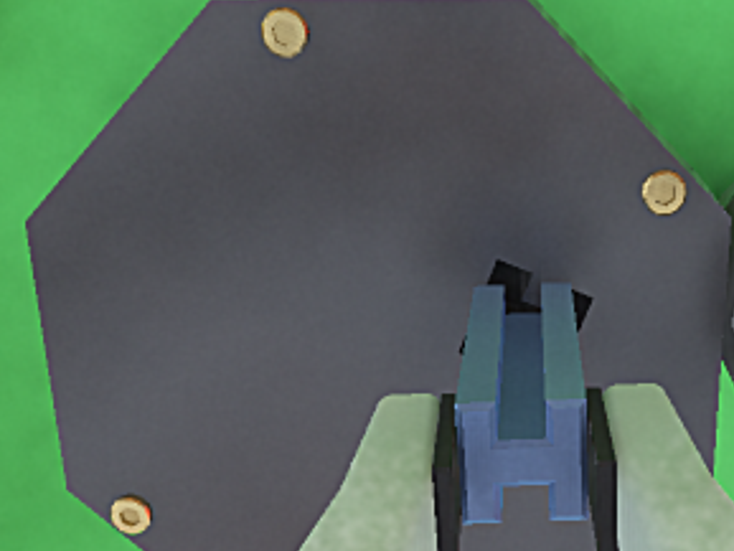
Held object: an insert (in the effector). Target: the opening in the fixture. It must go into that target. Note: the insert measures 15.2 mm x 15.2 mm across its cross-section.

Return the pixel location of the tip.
(524, 330)
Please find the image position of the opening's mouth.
(525, 325)
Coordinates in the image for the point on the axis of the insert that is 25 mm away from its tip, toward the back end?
(523, 374)
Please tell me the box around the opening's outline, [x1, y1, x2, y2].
[459, 263, 592, 386]
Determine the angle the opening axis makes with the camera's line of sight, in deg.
16
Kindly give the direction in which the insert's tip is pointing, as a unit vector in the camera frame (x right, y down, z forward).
[0.02, -0.39, 0.92]
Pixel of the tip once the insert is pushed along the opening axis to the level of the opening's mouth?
(524, 329)
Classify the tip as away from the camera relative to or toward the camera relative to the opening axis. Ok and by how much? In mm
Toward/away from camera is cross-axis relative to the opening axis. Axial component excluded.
0.5 mm away
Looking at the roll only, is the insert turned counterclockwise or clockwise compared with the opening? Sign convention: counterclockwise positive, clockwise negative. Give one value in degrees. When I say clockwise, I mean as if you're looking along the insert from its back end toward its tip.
+25
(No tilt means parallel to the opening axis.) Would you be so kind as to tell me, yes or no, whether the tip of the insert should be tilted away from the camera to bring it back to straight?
No
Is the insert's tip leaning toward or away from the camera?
It's leaning away from the camera.
